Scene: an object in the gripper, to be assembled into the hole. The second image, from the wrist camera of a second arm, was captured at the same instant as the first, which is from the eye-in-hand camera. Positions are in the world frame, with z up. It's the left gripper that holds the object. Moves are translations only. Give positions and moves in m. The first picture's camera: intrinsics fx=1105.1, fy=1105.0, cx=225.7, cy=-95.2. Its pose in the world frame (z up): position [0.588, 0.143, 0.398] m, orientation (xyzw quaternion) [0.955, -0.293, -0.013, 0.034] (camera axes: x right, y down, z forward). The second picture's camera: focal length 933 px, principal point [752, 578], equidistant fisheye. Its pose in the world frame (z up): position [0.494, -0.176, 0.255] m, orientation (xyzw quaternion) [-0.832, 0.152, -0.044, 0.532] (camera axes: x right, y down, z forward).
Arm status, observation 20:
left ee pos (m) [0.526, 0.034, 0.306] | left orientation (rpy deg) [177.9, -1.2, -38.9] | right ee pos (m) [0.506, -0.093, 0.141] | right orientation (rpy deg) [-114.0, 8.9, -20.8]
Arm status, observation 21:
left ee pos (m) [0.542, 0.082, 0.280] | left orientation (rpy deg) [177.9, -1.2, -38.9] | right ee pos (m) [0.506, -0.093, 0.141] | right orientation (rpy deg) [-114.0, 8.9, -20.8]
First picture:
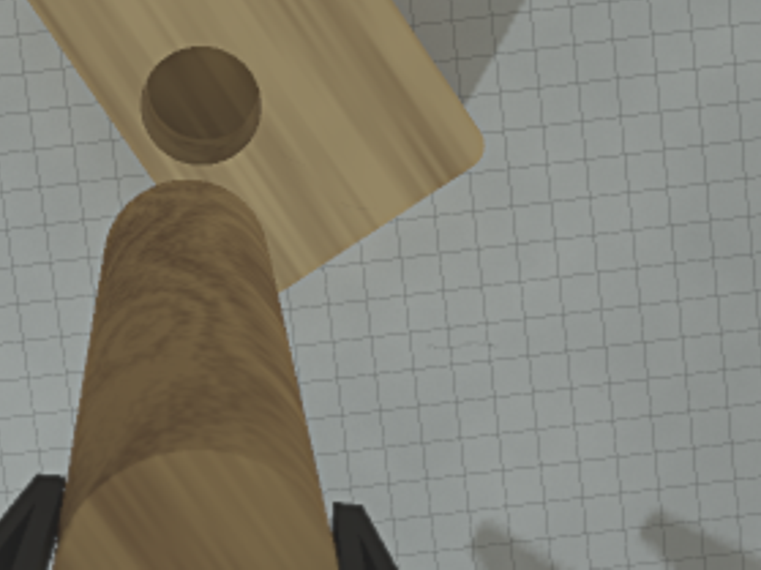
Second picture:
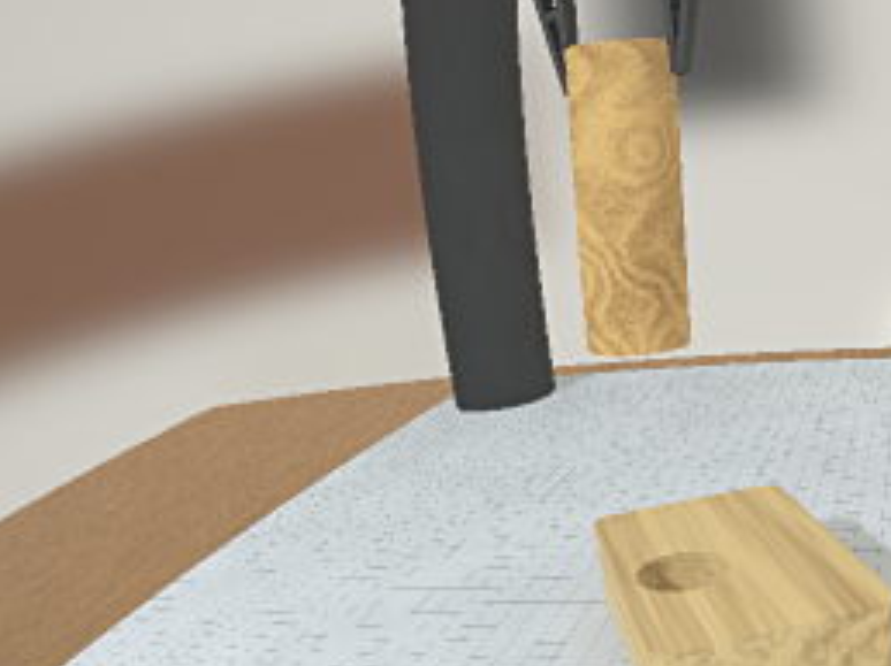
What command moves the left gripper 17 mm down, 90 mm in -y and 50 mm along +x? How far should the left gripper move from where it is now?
[0.050, -0.090, -0.017]

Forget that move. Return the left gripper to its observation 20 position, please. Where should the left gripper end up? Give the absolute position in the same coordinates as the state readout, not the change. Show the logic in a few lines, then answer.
Now at [0.542, 0.082, 0.280]
Move by [-0.016, -0.048, 0.026]
x: 0.542 - 0.016 = 0.526
y: 0.082 - 0.048 = 0.034
z: 0.280 + 0.026 = 0.306
So: [0.526, 0.034, 0.306]
